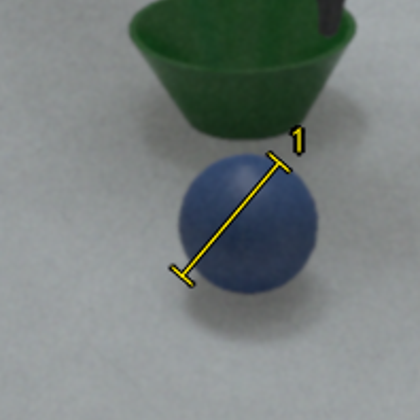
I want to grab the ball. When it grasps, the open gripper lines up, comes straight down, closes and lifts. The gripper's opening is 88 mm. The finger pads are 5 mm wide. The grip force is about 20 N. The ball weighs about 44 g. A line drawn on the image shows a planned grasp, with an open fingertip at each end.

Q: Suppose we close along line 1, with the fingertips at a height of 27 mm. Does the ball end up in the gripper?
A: Yes
